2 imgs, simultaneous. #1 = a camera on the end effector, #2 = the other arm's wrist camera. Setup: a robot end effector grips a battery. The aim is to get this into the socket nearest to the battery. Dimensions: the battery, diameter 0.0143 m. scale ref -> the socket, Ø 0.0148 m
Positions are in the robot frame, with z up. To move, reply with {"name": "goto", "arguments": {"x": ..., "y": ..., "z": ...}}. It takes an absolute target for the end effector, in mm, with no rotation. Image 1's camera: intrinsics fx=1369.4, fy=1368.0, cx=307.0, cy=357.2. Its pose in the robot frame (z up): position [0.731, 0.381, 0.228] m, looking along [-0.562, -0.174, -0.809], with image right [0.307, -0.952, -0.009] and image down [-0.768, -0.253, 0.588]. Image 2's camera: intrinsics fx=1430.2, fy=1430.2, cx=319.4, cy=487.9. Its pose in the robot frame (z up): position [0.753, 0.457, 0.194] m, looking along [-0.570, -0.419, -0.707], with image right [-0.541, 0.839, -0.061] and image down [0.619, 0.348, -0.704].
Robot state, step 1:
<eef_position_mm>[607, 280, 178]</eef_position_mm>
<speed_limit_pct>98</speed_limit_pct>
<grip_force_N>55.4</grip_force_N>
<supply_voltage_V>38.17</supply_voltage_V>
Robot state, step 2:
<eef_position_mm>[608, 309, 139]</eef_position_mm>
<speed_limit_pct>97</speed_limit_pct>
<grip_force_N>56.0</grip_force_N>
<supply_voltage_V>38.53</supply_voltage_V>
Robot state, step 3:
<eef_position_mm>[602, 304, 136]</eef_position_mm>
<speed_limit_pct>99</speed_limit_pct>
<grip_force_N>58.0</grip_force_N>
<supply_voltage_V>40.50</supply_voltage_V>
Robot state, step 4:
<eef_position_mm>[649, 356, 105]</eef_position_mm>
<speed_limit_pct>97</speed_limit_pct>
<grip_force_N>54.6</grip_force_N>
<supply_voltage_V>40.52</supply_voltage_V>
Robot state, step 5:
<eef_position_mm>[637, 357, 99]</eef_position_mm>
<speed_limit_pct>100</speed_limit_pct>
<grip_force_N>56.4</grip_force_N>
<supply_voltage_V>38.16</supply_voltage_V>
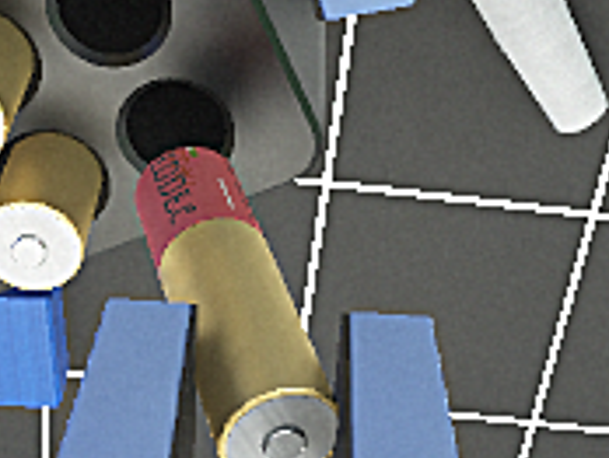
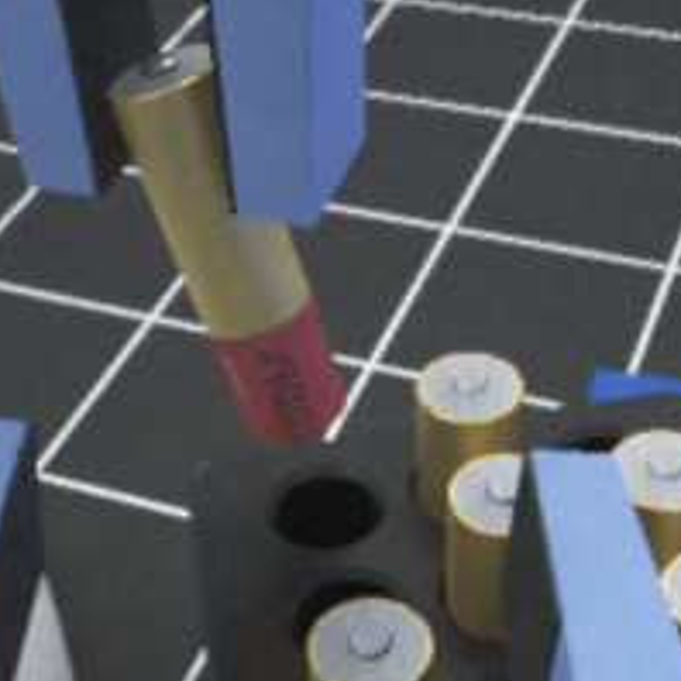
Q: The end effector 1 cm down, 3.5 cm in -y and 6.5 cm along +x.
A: {"name": "goto", "arguments": {"x": 702, "y": 322, "z": 89}}
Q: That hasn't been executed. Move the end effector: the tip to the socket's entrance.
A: {"name": "goto", "arguments": {"x": 636, "y": 360, "z": 82}}
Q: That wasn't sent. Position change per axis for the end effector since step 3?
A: [35, 53, -37]
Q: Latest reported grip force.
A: 56.4 N
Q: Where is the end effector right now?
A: [637, 357, 99]
